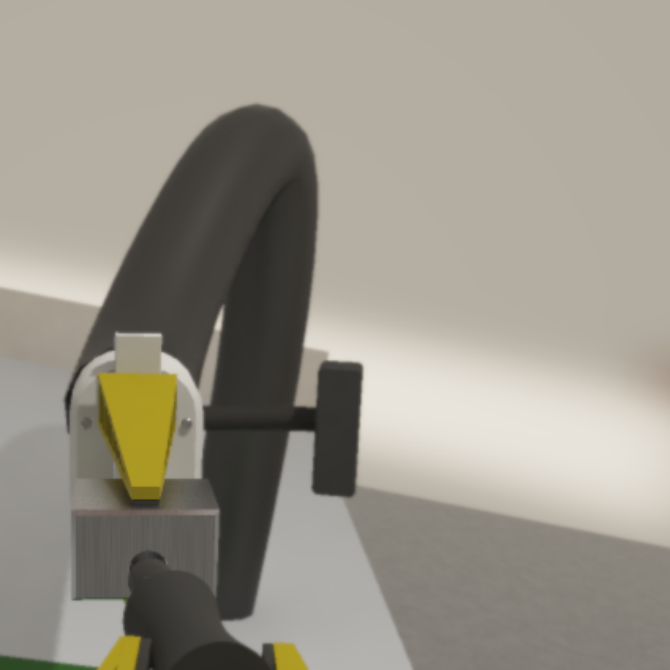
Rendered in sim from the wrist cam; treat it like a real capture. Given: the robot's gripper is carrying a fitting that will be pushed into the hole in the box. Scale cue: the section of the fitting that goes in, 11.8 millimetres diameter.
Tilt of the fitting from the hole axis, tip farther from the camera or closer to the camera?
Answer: farther
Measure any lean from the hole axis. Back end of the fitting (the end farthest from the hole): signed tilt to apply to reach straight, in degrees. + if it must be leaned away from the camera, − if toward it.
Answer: 5°
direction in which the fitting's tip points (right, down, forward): [-0.23, -0.11, 0.97]
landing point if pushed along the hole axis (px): [143, 524]
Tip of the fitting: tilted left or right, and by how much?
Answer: Left by 8°
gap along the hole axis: 43.2 mm
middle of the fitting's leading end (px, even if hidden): [149, 579]
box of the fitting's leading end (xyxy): [128, 558, 169, 599]
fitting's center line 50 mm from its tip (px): [189, 651]
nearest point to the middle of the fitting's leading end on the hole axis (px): [154, 631]
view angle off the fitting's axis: 20°
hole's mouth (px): [148, 569]
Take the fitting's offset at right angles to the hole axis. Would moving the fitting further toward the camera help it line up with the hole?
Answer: No
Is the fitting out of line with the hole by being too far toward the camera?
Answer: Yes
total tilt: 9°
